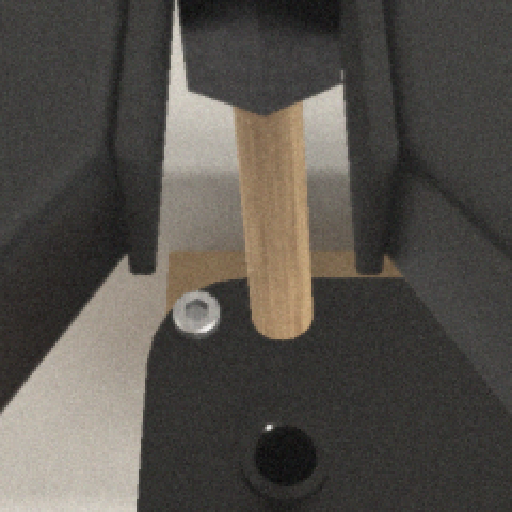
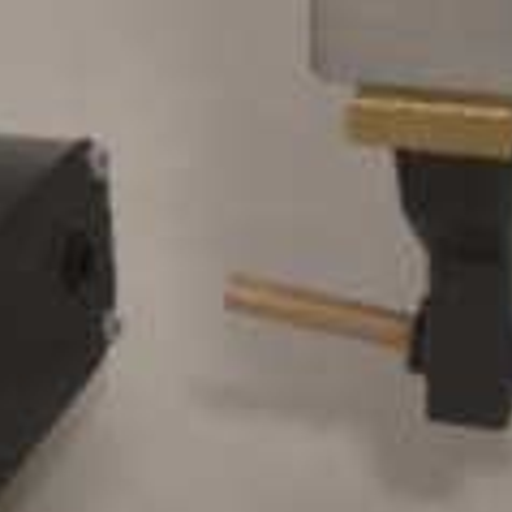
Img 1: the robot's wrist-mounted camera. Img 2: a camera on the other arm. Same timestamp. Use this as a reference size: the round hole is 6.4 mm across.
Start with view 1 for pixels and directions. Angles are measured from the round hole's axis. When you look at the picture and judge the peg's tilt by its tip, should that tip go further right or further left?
The tip should go further left.

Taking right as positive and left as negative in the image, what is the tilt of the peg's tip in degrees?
4°

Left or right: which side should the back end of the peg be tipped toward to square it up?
Right

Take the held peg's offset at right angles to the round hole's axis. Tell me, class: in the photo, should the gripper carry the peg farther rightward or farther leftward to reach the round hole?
It should carry it farther rightward.

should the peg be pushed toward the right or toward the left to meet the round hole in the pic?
toward the right

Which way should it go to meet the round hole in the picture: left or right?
Right

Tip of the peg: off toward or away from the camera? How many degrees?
Toward, 10°

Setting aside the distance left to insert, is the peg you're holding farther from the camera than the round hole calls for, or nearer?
Farther

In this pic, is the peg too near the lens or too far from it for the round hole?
Too far

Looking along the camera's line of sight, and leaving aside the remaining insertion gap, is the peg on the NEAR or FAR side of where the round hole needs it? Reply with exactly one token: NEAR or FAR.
FAR
